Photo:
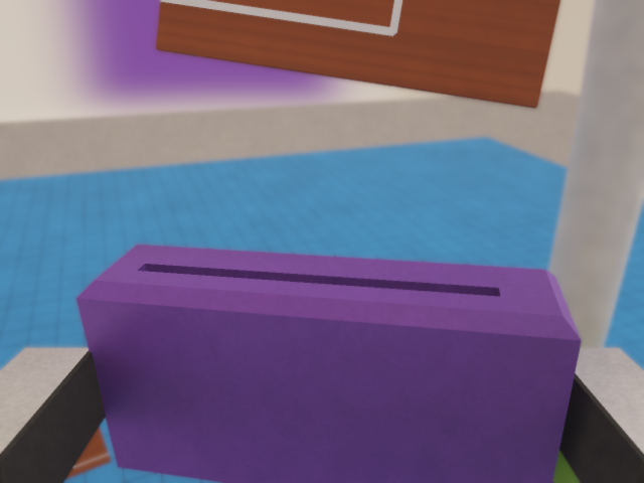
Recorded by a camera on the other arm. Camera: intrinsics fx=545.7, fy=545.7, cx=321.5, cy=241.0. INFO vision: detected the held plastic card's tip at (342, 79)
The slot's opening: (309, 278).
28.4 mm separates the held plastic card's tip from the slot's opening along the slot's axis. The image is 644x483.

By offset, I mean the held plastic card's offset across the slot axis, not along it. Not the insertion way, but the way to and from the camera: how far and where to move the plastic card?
6 mm closer to the camera
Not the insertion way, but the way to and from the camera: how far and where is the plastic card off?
6 mm too far from the camera
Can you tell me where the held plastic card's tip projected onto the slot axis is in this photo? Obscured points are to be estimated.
(301, 86)
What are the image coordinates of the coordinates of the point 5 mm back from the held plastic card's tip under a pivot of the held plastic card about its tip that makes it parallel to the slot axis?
(342, 41)
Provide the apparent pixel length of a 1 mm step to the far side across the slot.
3.1
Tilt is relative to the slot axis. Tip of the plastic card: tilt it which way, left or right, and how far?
10° to the right
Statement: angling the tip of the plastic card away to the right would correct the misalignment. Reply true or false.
true
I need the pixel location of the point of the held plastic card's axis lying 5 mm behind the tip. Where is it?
(348, 42)
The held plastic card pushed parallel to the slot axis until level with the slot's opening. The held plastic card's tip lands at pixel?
(344, 260)
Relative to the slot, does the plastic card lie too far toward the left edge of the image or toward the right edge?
It lies too far toward the right edge.
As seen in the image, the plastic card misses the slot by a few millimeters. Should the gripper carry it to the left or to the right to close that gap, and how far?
To the left, 6 mm
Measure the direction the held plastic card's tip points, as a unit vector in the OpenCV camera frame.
[-0.16, 0.97, 0.16]
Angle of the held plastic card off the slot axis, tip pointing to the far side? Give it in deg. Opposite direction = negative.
-15
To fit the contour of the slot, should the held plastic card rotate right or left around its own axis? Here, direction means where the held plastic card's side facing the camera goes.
Left
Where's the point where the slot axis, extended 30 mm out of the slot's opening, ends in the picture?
(301, 74)
